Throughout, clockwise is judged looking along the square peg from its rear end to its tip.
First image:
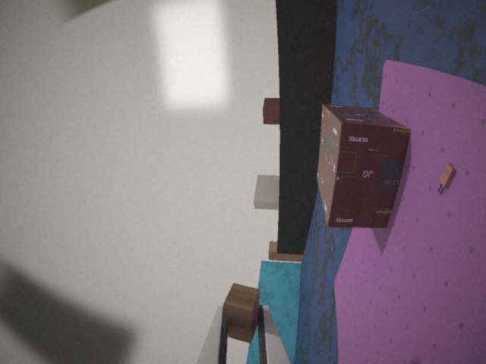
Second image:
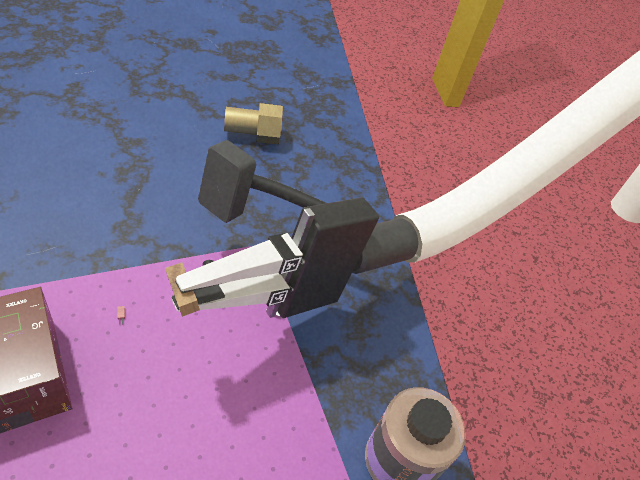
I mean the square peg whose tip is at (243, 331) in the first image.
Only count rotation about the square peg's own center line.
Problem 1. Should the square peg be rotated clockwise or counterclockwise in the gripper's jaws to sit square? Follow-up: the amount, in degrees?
Counterclockwise, 19°

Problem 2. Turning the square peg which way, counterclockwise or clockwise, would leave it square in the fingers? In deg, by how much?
Counterclockwise, 19°
